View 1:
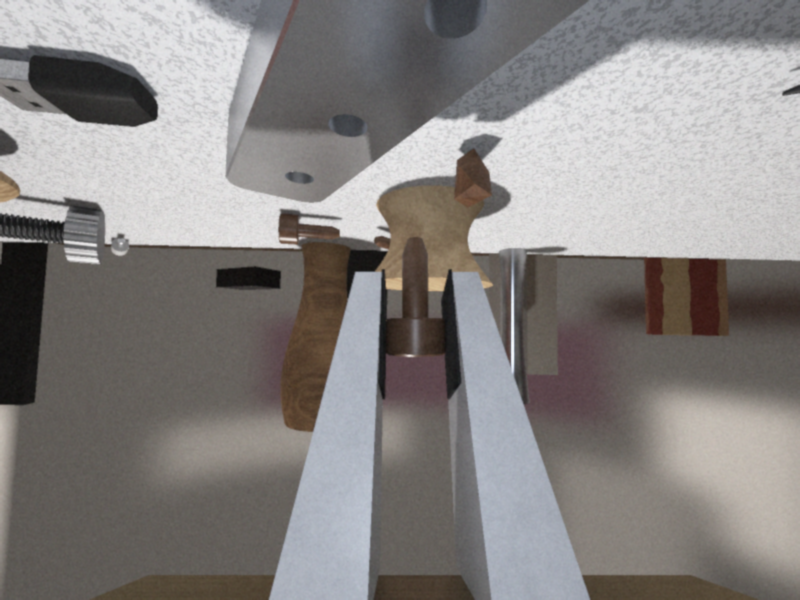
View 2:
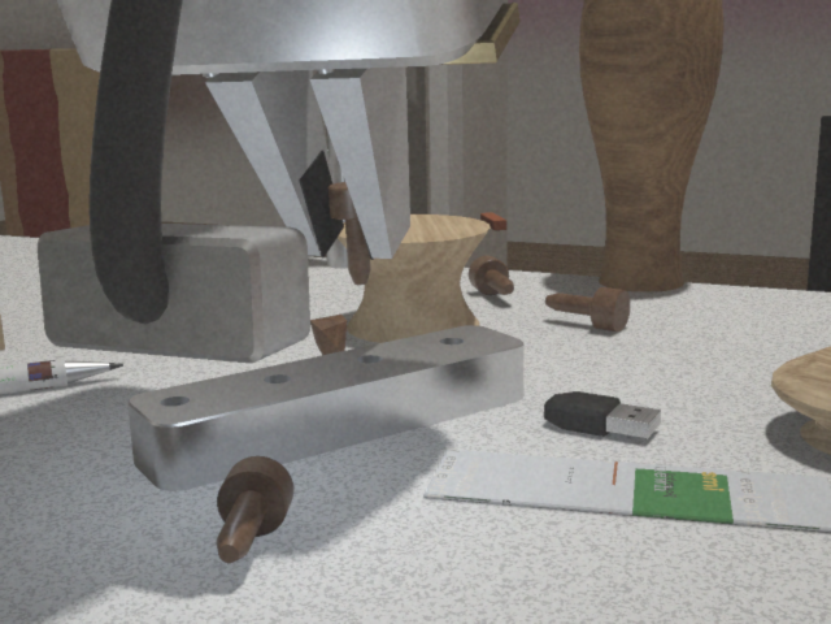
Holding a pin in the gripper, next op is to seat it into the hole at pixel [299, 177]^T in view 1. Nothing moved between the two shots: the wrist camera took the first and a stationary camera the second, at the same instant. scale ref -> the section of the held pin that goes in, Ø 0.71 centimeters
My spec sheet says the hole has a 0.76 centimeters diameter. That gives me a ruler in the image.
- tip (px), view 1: (415, 239)
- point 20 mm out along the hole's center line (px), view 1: (296, 250)
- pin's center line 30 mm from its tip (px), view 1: (415, 348)
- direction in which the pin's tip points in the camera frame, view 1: [0.00, -1.00, 0.09]
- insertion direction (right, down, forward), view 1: [0.02, -1.00, 0.06]
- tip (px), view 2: (360, 283)
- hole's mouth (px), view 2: (451, 341)
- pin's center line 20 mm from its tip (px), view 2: (356, 221)
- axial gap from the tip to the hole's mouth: 1.5 cm
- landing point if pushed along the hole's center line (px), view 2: (362, 330)
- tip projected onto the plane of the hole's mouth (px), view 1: (415, 184)
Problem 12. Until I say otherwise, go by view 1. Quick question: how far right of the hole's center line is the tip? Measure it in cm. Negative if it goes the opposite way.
3.2
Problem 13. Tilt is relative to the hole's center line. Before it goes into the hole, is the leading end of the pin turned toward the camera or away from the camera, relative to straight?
away
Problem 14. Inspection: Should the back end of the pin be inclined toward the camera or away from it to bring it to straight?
The back end should be inclined 2° away from the camera.
